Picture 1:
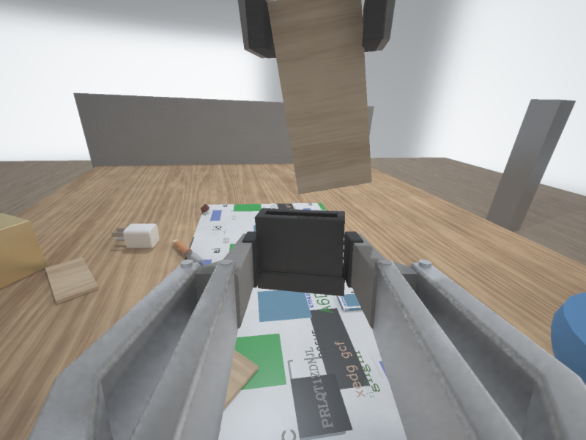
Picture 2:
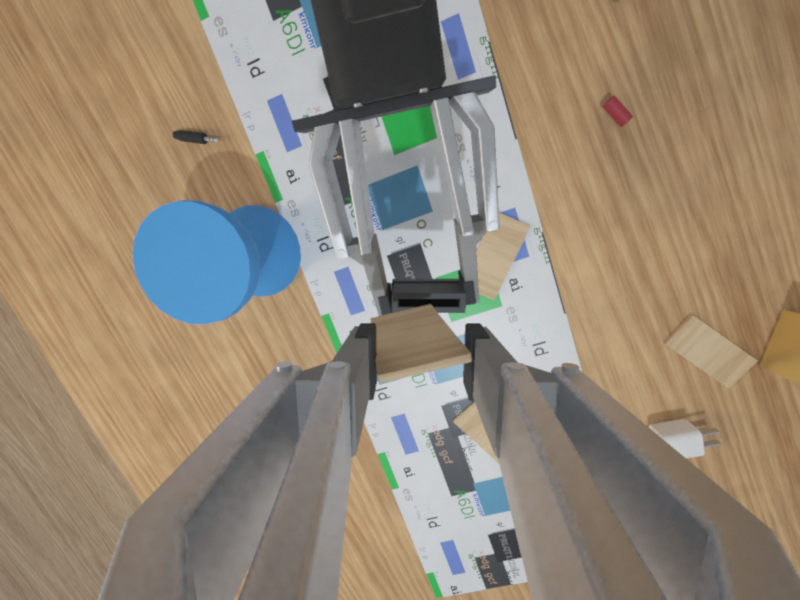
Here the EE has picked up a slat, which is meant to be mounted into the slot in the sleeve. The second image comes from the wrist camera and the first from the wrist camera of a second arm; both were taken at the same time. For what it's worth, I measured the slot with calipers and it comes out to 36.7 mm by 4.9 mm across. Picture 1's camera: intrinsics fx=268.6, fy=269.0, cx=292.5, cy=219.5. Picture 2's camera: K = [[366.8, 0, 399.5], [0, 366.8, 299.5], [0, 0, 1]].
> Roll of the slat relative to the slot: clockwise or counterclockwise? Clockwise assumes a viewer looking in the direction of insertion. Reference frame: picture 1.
Counterclockwise
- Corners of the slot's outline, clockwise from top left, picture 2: [398, 299], [459, 299], [459, 307], [398, 306]
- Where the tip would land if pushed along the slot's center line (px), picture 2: [401, 308]
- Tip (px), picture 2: [401, 313]
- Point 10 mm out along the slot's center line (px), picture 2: [429, 307]
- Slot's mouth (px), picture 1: [300, 213]
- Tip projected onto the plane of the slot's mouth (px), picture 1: [333, 212]
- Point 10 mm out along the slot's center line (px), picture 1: [299, 194]

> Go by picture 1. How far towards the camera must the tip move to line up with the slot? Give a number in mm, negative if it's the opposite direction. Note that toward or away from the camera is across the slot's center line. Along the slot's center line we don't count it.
1.6

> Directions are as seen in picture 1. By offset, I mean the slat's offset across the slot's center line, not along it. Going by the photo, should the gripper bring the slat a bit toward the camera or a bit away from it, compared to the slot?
A bit toward the camera, 1.6 mm.
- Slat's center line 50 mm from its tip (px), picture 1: [321, 71]
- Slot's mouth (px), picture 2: [429, 303]
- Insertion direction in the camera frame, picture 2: [0.02, -0.23, 0.97]
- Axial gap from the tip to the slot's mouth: 13.0 mm
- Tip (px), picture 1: [334, 187]

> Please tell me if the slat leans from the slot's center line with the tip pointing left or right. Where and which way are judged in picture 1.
Right

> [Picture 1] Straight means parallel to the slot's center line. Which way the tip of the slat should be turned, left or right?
It should be turned to the left.

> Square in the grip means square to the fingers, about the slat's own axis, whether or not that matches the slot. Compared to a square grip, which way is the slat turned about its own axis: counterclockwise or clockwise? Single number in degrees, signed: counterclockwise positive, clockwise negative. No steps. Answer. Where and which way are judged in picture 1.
11

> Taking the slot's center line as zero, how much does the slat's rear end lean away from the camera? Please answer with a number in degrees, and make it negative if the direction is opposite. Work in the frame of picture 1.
1
